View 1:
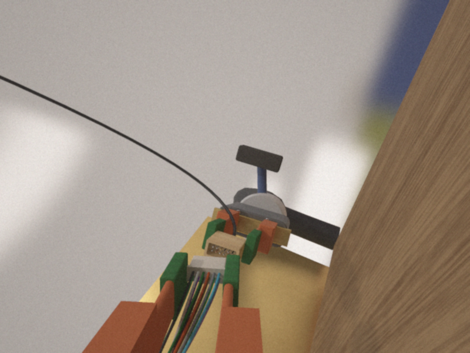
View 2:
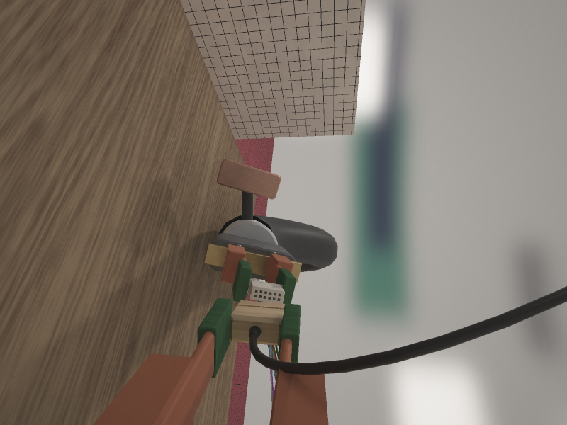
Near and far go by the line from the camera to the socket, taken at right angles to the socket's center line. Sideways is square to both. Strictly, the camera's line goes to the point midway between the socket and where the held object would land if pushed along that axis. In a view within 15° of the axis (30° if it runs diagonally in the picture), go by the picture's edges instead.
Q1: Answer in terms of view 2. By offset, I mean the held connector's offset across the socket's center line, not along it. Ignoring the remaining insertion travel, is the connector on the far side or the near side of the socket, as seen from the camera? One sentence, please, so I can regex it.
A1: It is on the near side.
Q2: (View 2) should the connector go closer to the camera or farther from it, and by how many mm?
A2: farther from the camera, 2.9 mm
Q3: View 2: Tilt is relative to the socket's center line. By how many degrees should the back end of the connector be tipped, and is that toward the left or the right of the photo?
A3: 13.3°, toward the right.
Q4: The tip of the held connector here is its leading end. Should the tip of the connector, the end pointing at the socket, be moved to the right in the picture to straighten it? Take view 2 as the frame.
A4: No
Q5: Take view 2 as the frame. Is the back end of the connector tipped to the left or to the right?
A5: left
